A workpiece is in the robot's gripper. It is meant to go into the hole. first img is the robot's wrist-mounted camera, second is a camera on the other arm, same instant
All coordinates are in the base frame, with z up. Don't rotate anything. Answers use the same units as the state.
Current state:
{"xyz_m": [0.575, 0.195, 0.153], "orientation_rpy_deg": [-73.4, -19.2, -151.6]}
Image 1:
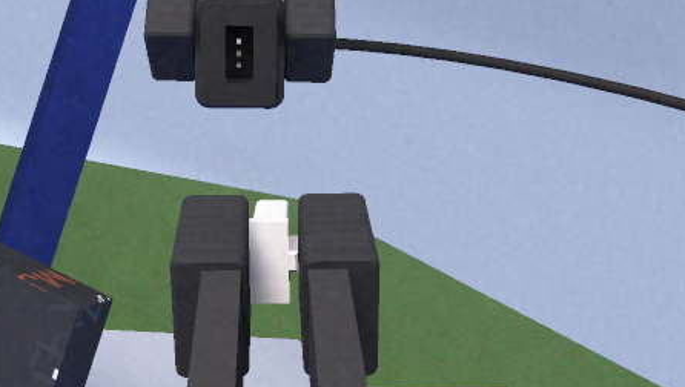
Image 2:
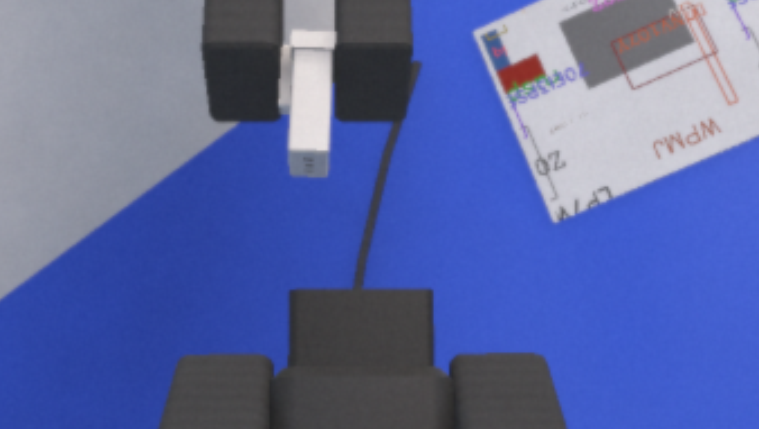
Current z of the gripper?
0.153 m
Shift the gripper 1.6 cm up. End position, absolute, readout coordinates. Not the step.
[0.575, 0.195, 0.169]
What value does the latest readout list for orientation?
[-73.4, -19.2, -151.6]
